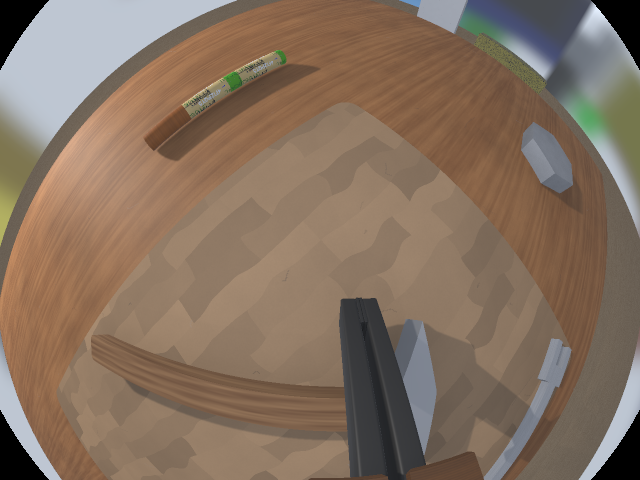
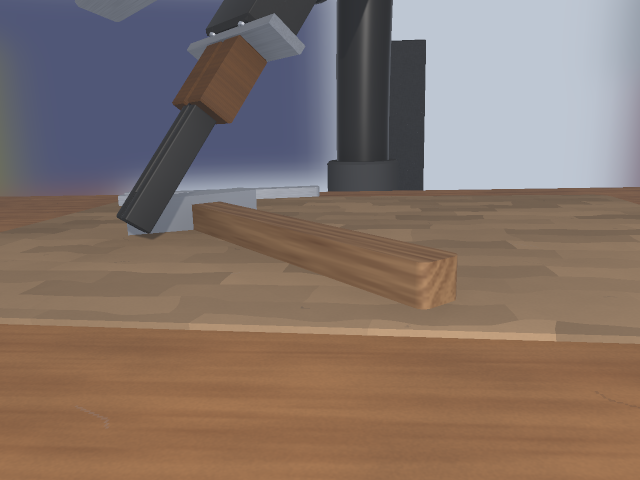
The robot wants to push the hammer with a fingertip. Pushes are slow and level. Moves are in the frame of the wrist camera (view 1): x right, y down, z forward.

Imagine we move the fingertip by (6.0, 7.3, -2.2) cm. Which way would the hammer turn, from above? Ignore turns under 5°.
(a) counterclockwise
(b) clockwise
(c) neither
b

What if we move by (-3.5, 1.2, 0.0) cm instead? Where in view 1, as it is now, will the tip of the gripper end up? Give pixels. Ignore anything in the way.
(281, 335)

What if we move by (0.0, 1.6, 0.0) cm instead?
(355, 341)

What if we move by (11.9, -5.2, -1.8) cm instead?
(552, 205)
